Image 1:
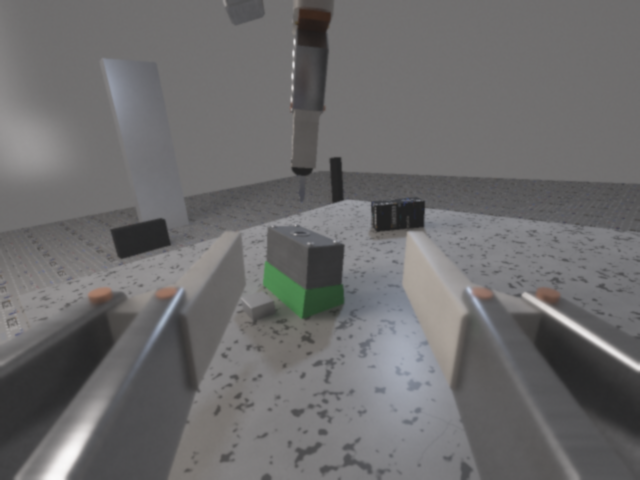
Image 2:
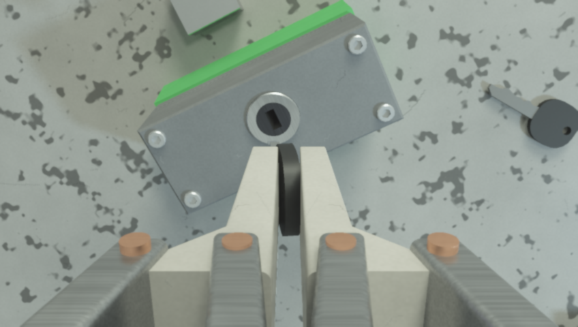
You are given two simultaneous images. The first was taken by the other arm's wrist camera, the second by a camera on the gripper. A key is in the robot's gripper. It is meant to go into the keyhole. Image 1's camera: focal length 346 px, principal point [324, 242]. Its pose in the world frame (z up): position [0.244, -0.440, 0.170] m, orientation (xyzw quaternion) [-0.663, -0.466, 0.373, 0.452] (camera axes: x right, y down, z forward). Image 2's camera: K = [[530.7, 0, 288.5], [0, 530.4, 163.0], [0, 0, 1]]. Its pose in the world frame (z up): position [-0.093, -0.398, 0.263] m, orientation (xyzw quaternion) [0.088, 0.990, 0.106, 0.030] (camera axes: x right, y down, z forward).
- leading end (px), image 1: [300, 202]
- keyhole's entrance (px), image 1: [300, 232]
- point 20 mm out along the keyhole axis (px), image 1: [301, 212]
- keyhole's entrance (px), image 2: [273, 119]
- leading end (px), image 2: [271, 143]
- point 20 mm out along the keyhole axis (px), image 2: [273, 136]
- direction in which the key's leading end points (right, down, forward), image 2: [-0.14, -0.35, 0.93]
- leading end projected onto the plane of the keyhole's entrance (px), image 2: [272, 116]
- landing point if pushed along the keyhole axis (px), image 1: [299, 232]
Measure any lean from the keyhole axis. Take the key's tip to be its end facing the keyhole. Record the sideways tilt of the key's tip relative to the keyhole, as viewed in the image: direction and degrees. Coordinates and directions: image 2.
Left, 6°
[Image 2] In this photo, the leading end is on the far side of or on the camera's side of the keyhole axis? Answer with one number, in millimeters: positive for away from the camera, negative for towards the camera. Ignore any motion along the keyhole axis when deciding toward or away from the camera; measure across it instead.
-1.0
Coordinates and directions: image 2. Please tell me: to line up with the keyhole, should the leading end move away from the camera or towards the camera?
away
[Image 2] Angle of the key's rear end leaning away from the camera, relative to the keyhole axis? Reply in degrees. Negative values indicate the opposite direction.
-1
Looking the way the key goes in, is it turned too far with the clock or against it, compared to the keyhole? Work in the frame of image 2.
With it
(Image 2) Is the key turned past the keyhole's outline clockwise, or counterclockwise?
clockwise
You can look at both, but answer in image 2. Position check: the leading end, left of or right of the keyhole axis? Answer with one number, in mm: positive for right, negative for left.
-0.5
